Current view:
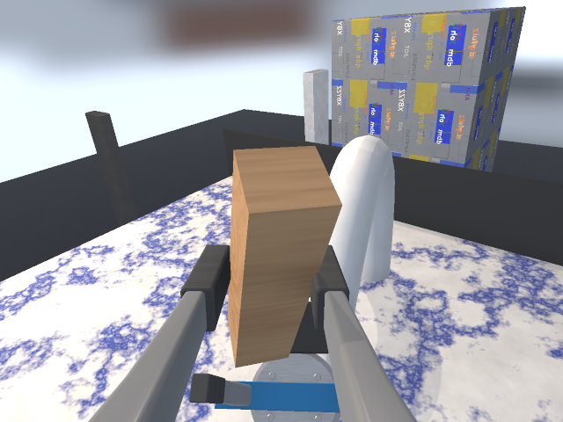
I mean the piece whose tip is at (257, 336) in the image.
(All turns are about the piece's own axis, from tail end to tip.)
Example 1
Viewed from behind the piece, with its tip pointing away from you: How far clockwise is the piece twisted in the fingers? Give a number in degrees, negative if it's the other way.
-13
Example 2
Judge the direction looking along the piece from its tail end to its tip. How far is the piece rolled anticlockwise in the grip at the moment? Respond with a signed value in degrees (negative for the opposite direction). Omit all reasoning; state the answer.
+13
